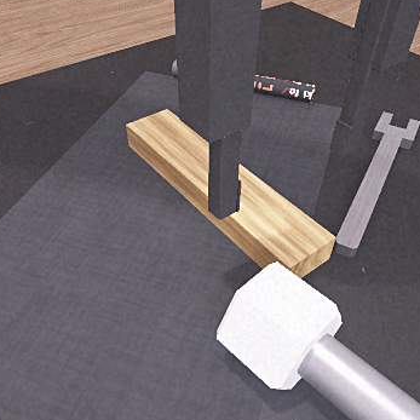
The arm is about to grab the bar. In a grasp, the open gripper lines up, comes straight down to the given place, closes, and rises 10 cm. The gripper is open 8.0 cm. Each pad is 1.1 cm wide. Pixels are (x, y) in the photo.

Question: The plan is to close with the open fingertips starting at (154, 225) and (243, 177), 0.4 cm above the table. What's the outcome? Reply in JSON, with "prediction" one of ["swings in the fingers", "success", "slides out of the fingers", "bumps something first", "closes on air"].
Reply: {"prediction": "success"}
